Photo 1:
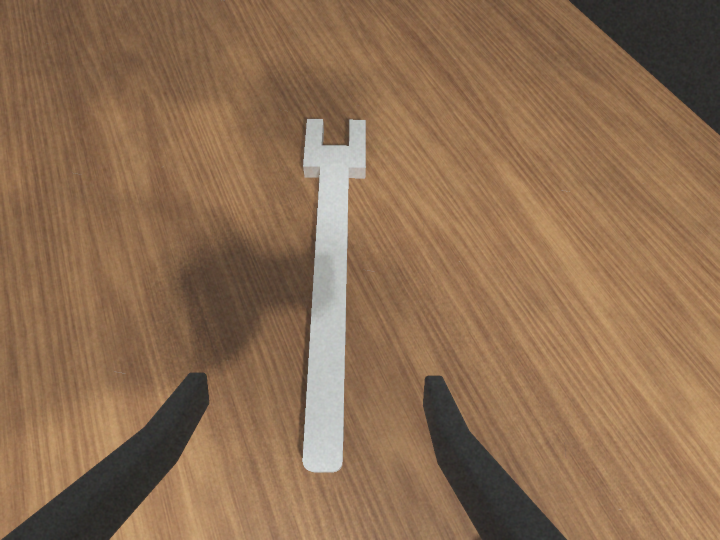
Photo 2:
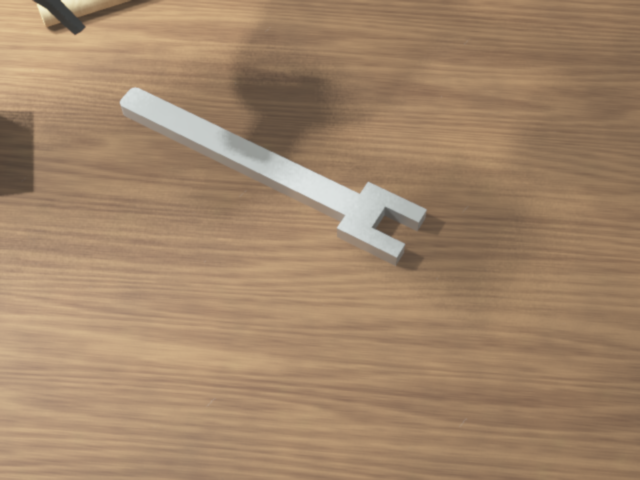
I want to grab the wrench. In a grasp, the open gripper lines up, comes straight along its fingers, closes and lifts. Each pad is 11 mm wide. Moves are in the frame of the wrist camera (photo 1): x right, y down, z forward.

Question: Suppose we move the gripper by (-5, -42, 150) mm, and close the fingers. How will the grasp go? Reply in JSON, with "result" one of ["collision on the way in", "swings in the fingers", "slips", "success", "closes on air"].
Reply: {"result": "success"}

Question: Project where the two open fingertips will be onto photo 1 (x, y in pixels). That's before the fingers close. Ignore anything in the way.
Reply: (282, 258) and (380, 259)

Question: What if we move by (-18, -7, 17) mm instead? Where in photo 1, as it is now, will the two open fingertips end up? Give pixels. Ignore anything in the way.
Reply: (173, 352) and (363, 355)

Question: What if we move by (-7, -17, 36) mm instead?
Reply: (223, 317) and (390, 320)
